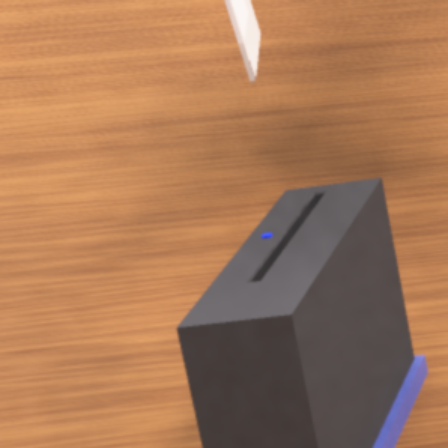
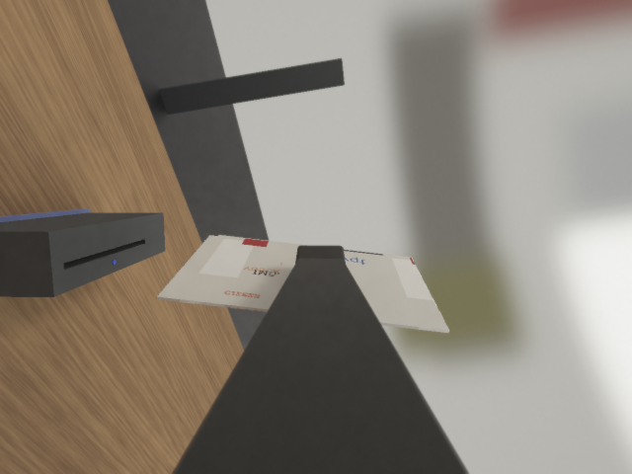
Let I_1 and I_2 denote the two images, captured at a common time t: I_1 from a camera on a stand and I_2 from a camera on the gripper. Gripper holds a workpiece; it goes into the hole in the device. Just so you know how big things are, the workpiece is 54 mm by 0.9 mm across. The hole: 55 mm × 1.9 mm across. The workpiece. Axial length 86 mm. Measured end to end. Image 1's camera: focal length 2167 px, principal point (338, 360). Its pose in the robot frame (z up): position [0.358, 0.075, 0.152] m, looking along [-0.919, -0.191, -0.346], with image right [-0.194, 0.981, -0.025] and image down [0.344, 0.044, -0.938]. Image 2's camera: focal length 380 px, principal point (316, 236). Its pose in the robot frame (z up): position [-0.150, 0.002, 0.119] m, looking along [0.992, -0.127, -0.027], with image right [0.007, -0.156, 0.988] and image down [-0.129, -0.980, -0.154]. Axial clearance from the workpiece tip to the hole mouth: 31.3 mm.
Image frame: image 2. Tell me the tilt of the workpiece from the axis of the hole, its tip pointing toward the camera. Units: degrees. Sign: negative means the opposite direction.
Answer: 1

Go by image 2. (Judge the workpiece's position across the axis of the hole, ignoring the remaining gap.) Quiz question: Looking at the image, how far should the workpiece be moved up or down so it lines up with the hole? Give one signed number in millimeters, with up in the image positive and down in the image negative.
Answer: +3.2 mm

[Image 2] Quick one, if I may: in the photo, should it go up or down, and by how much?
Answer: Up, 3.2 mm

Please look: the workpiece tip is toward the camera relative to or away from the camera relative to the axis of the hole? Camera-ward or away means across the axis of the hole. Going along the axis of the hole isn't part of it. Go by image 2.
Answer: Toward

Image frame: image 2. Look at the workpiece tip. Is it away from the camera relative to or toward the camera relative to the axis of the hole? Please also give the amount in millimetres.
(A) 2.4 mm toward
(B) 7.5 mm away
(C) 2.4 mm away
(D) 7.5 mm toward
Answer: D

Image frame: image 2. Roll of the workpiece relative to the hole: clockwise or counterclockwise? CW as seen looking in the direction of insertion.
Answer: Counterclockwise

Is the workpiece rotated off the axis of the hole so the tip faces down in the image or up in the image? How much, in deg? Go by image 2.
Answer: Up, 6 deg

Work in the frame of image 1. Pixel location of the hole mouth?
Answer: (288, 234)

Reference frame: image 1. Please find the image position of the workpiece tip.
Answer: (256, 56)

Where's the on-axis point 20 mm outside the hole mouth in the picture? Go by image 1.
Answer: (267, 127)

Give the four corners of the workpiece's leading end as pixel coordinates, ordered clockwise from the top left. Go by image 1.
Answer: (256, 36), (260, 35), (255, 79), (250, 81)

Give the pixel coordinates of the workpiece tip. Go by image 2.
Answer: (188, 260)

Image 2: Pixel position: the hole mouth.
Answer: (112, 251)

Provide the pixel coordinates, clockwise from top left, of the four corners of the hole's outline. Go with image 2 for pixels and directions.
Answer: (65, 263), (145, 239), (145, 243), (65, 269)

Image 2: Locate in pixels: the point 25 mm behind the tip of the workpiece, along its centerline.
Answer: (258, 268)

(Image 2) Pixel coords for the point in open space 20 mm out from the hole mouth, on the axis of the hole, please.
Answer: (165, 251)

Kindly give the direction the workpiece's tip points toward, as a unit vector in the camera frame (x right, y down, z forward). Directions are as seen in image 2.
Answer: [-0.99, -0.12, -0.01]

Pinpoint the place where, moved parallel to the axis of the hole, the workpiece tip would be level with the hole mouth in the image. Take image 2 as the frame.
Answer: (101, 260)

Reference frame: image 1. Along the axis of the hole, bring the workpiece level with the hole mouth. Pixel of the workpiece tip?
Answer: (288, 222)
